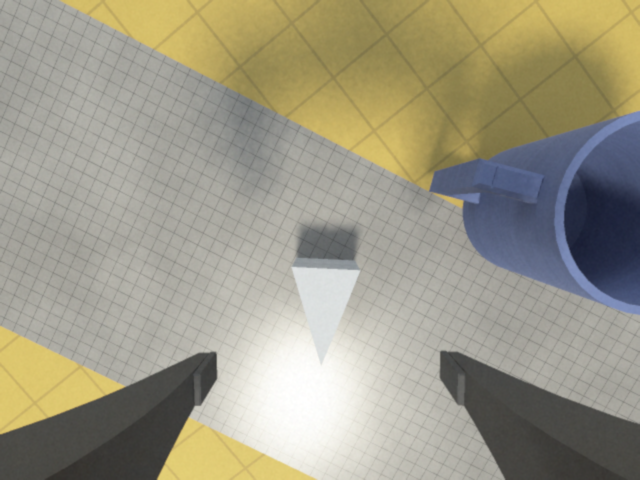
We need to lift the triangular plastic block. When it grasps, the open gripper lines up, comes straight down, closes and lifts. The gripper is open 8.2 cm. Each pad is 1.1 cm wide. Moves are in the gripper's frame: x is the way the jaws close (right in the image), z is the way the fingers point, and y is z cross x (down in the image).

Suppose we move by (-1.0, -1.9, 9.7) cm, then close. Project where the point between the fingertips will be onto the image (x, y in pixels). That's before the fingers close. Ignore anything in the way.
(309, 269)

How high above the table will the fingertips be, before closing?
1.5 cm

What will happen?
It's held firmly, and lifts cleanly.

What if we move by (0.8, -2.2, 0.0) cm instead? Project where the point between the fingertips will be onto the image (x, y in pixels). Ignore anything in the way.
(350, 307)

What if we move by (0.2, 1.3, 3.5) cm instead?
(331, 360)
